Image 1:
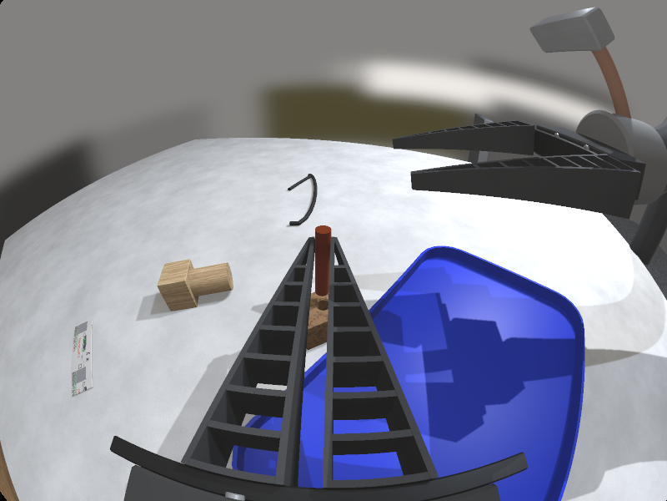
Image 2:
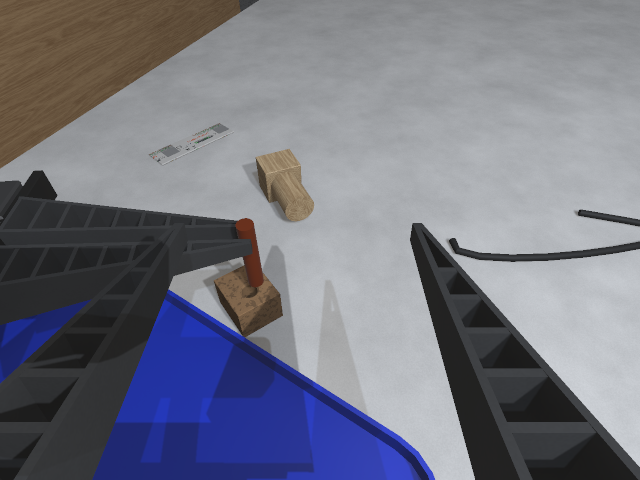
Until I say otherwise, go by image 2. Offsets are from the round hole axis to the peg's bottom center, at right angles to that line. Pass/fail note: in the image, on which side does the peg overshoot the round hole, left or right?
Right
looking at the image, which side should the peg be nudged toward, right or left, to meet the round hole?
left
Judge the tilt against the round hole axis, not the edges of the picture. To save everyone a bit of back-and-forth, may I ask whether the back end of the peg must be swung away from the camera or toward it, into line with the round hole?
Away
